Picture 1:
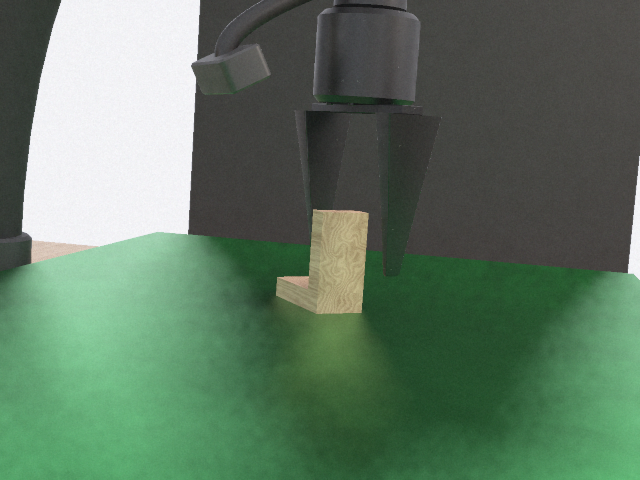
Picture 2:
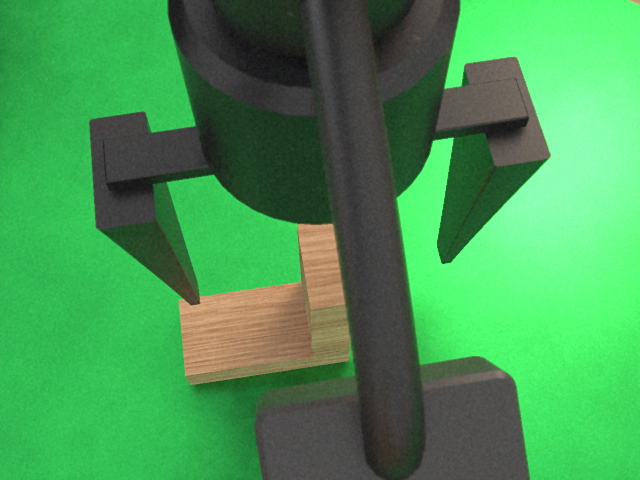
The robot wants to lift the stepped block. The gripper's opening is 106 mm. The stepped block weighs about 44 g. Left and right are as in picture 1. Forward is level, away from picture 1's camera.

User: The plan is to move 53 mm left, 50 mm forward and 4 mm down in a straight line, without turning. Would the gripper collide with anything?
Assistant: Yes.
